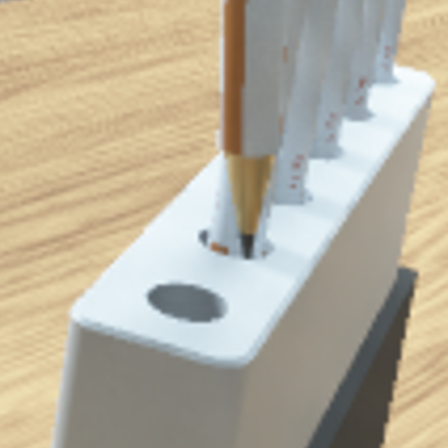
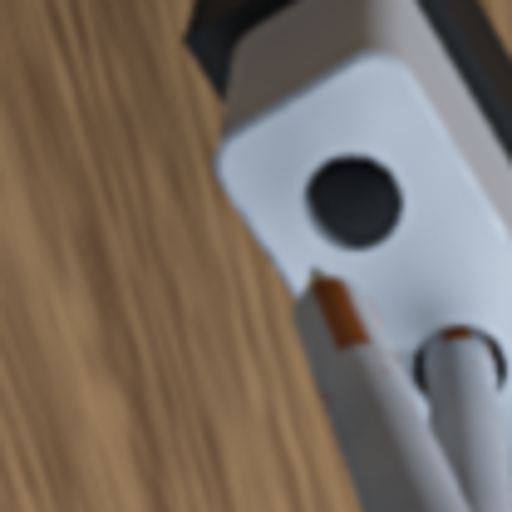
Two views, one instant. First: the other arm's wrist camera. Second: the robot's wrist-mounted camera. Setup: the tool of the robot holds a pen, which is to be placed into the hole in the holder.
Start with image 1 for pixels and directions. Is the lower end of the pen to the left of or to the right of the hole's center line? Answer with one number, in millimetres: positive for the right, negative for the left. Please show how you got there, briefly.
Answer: Leading end at [246, 258], hole at [187, 302]
Gap along the axis ≈ 8.8 mm
Pushed straight in, it lands at [238, 309]
Its miss has a component of 50.8 px to the right
Scale that way ≈ 6.51 px/mm
Offset = 50.8 / 6.51 = 7.8 mm
Final answer: +7.8
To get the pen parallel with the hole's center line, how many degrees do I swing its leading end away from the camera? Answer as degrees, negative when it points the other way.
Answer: +4
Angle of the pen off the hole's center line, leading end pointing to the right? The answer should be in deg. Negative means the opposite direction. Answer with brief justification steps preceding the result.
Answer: Leading end at [246, 258]
30 mm back along its center line: [251, 69]
If it were straight, that would be at [278, 76]
The difference has a component of 27.2 px to the left
At about 6.76 px/mm, that's 27.2 / 6.76 = 4.0 mm
Its rear end leans asin(4.0 / 30) = 8° that way, so its leading end points to the right
Final answer: +8
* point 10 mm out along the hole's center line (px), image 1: [197, 243]
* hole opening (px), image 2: [353, 203]
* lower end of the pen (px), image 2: [313, 271]
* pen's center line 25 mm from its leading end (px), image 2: [340, 335]
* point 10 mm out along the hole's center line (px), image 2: [353, 228]
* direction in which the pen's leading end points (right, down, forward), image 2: [-0.21, -0.48, 0.85]
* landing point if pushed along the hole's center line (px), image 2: [314, 247]
